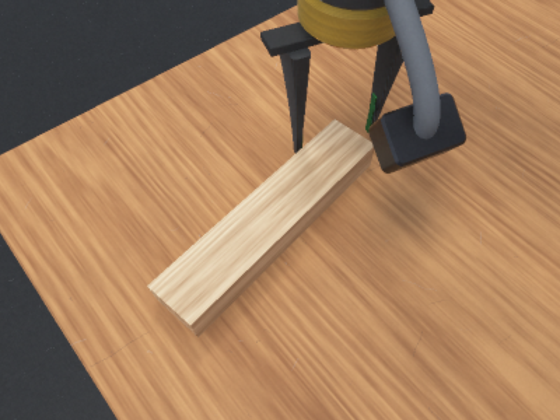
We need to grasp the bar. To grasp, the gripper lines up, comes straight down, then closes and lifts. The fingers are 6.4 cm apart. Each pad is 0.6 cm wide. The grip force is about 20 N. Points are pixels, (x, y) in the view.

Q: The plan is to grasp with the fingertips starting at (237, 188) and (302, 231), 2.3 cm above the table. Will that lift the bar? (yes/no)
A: yes
